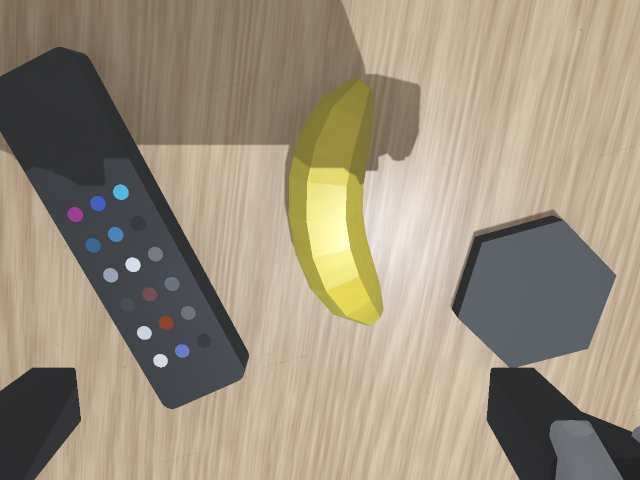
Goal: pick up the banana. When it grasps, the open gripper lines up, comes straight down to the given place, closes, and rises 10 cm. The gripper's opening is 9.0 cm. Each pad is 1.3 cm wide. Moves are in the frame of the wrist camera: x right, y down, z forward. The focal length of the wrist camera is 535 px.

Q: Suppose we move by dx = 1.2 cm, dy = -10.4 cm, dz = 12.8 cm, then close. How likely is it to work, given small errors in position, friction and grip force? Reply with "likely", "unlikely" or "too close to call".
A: too close to call

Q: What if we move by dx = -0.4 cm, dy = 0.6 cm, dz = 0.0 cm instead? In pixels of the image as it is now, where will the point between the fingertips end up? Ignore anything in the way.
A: (263, 423)

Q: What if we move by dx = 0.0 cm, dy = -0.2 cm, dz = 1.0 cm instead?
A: (286, 372)

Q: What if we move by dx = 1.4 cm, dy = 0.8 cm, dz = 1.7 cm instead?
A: (342, 408)

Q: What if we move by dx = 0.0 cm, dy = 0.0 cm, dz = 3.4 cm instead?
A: (289, 360)

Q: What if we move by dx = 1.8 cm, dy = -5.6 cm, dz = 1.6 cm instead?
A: (360, 150)

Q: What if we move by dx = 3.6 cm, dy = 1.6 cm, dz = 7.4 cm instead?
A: (398, 378)

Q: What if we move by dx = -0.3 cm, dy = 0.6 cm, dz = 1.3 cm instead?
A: (273, 405)
